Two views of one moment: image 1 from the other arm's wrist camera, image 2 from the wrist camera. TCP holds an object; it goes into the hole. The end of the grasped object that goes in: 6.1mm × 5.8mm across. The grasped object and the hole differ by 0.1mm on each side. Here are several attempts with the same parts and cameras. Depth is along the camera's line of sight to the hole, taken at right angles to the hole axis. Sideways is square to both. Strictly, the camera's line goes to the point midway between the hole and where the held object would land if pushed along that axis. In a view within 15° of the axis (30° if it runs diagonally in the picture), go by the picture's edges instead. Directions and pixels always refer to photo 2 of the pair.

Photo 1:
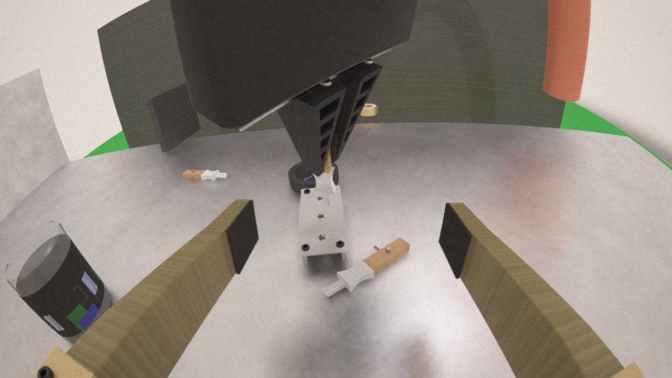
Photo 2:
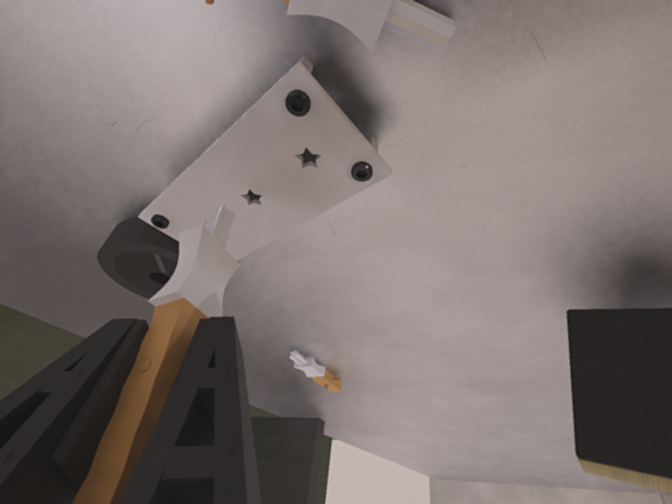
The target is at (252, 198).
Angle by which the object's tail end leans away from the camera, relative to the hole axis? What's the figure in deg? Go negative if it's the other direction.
-10
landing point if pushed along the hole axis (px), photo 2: (235, 185)

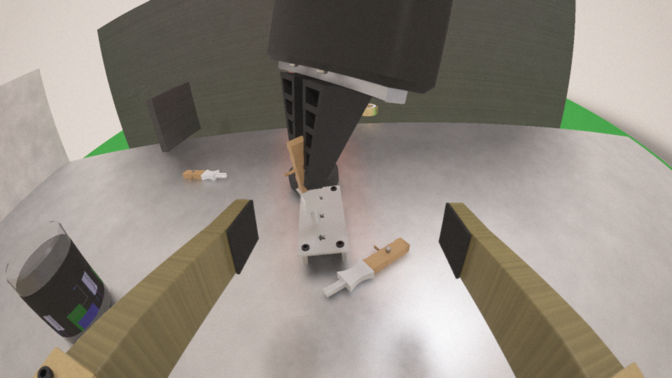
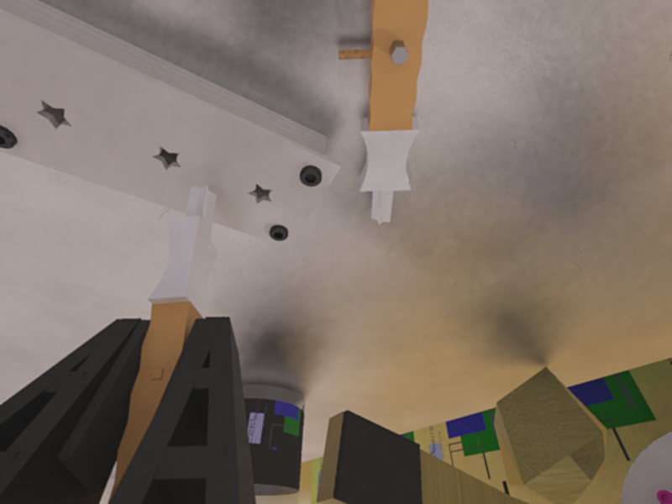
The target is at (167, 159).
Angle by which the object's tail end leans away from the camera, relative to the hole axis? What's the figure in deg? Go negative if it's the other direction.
+2
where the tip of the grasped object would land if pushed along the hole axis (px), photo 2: (206, 182)

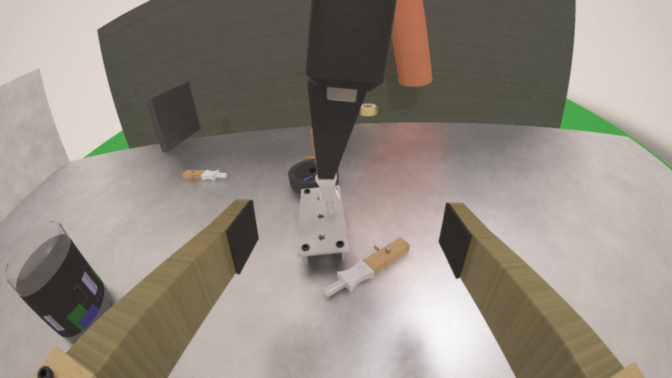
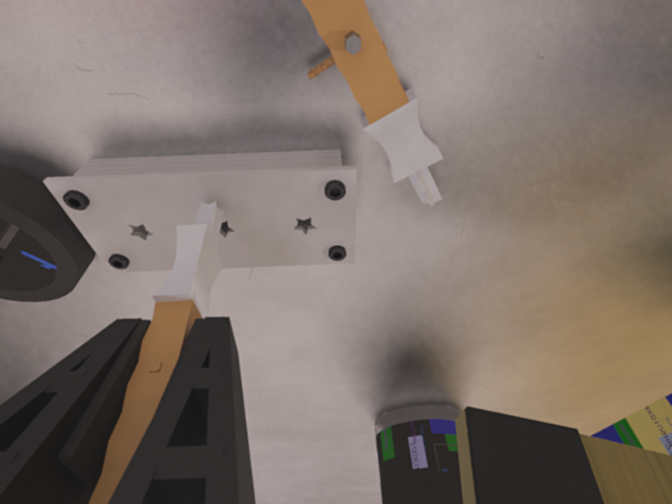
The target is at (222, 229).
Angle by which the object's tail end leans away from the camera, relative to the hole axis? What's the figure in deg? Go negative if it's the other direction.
0
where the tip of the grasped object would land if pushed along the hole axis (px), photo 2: (213, 204)

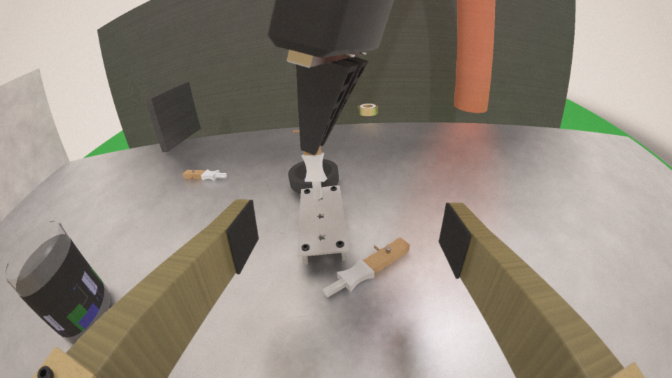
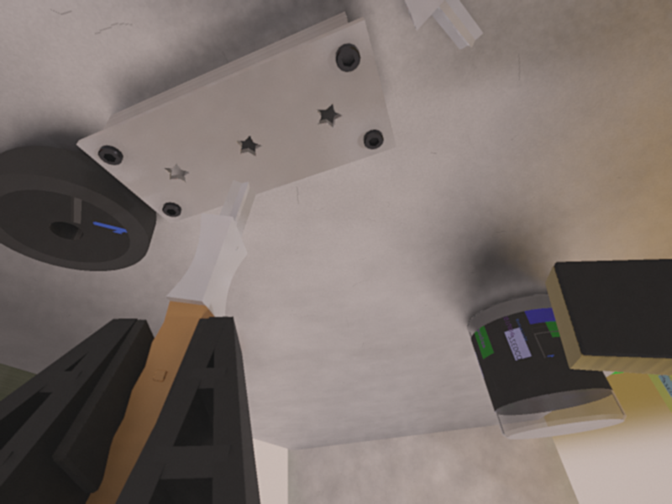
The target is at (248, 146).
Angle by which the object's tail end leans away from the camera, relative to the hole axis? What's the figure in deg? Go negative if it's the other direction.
+8
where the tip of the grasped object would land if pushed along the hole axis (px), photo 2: (248, 146)
